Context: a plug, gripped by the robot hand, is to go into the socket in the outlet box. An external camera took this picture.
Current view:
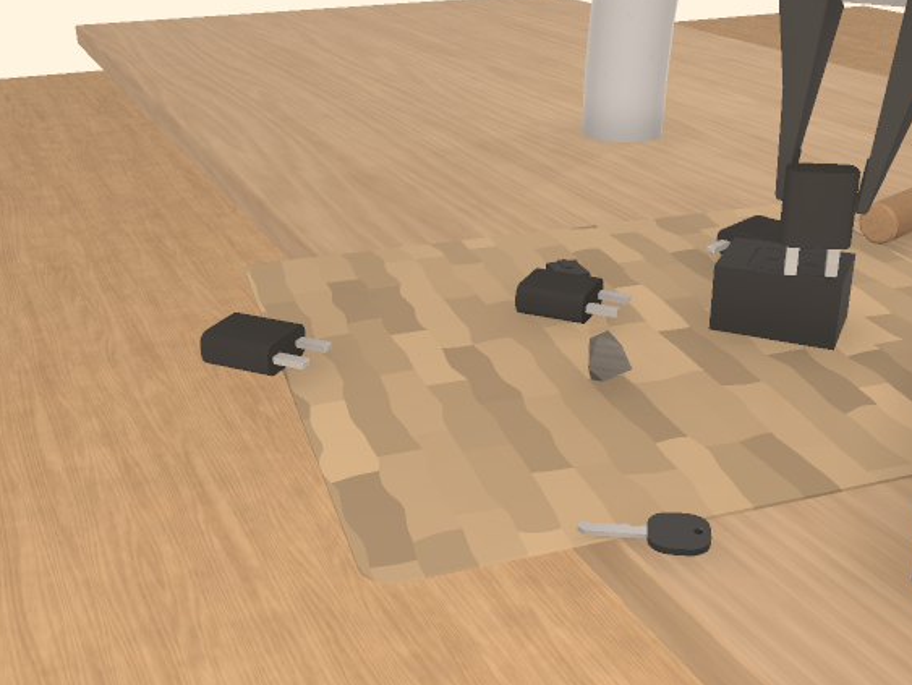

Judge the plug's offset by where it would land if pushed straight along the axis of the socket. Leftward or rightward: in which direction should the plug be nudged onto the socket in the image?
Leftward

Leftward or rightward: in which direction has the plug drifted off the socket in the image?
Rightward

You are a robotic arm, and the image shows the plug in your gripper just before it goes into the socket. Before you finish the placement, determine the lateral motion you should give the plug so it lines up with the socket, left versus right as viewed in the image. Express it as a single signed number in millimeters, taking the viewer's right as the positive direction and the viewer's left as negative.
-11.0 mm

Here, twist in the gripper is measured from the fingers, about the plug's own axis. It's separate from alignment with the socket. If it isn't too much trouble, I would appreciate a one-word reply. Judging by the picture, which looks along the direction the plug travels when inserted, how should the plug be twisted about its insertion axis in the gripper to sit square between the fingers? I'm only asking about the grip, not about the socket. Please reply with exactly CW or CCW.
CW

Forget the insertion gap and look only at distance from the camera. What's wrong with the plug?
Too close to the camera.

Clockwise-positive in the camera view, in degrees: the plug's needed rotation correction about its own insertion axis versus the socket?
17°

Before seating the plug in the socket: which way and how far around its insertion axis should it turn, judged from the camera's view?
clockwise 17°

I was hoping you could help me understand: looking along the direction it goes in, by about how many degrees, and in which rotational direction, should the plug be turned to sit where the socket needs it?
17° clockwise
